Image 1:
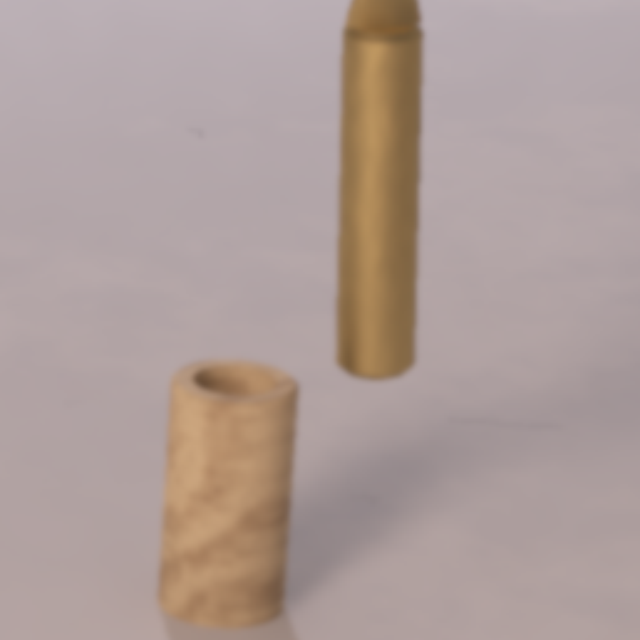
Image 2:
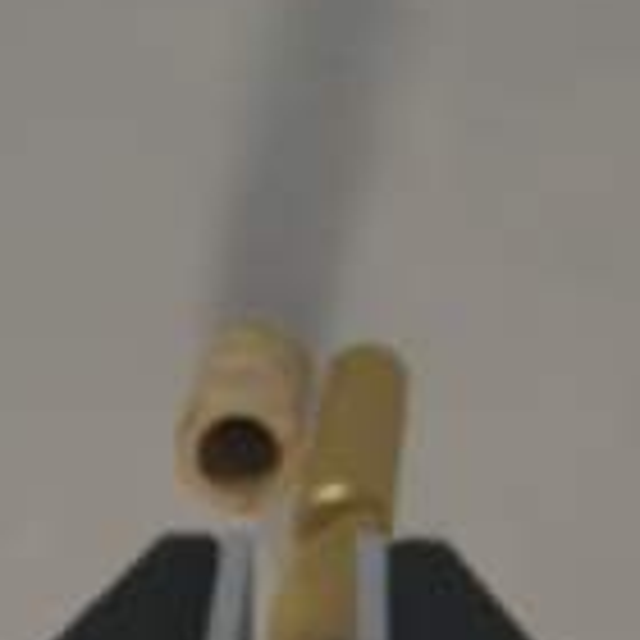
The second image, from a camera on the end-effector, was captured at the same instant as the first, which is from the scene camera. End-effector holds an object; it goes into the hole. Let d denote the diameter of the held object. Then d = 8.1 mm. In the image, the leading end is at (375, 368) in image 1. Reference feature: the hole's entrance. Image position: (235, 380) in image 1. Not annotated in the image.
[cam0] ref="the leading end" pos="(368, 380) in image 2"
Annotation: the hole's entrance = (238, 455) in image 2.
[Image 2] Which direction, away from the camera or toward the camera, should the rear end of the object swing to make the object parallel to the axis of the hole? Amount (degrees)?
Toward, 1.4°
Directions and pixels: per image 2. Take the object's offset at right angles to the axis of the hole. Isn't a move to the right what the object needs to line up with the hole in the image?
No
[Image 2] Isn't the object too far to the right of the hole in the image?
Yes
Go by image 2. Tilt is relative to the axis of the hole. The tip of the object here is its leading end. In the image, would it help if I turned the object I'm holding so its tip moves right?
No
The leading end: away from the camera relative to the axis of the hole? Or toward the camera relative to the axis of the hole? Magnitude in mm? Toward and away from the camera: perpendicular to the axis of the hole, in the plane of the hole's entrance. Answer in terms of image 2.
Toward, 10 mm
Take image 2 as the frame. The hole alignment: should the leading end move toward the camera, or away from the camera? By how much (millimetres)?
Away, 10 mm
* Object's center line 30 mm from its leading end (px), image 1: (381, 91)
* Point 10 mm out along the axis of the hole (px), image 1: (241, 288)
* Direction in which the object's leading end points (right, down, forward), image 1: [0.00, 0.94, 0.33]
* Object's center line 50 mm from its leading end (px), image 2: (328, 606)
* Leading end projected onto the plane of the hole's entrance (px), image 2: (368, 379)
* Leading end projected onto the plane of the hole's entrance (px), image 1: (374, 371)
